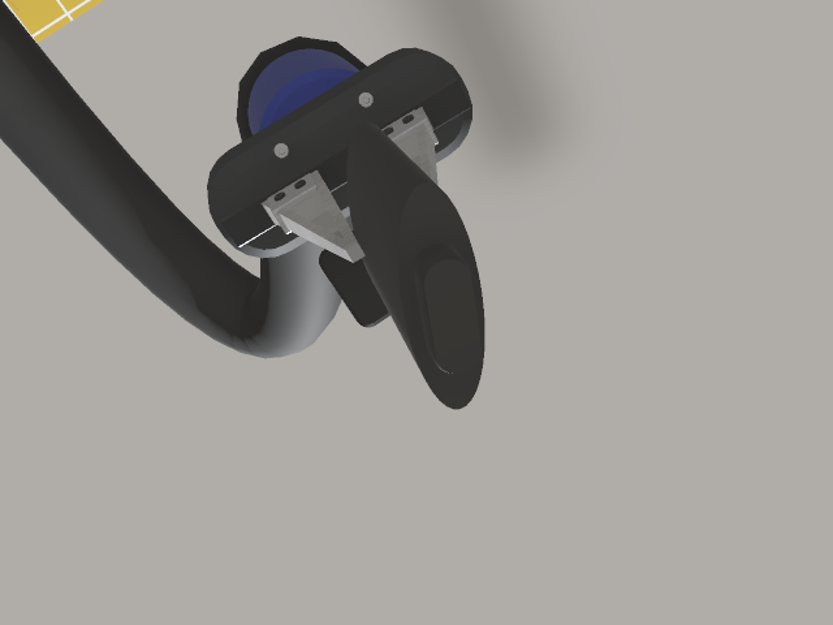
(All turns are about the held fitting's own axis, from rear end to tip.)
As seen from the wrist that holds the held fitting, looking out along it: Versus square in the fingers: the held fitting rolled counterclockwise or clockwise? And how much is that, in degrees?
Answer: Counterclockwise, 19°
